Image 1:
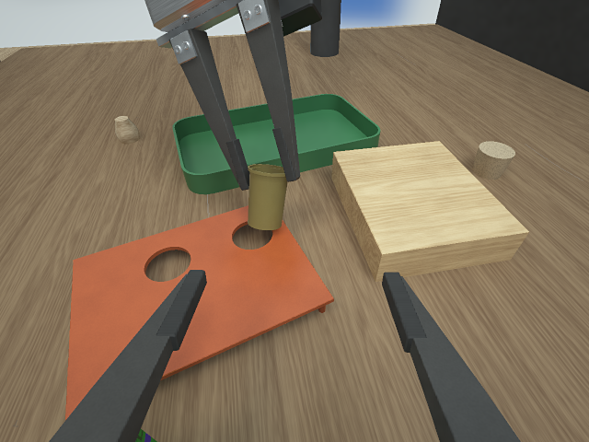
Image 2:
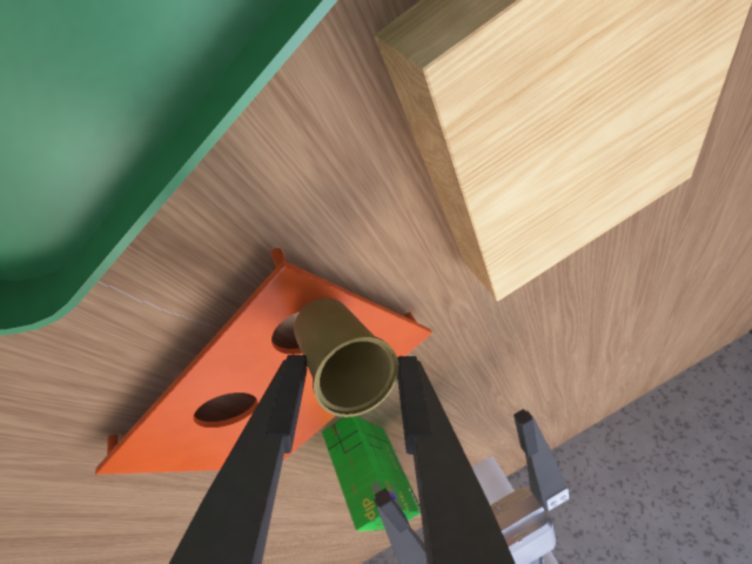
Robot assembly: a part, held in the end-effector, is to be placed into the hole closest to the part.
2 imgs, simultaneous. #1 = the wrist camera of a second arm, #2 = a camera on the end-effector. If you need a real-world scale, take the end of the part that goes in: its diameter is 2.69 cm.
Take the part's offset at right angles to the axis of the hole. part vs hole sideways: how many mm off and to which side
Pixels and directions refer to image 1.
11 mm, right

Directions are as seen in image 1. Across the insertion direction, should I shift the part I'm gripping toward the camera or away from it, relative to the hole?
I should shift it toward the camera.

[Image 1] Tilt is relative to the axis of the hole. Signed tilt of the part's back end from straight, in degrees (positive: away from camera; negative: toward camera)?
+21°

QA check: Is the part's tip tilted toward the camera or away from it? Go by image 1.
The tip is tilted 21° toward the camera.

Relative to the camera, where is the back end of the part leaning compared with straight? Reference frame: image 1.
Away from the camera

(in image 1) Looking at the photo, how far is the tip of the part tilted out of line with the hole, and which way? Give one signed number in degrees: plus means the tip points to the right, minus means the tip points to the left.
-12°

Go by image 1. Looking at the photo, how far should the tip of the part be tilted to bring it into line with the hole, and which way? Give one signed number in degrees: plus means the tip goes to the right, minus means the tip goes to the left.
12°

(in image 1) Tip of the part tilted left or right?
Left
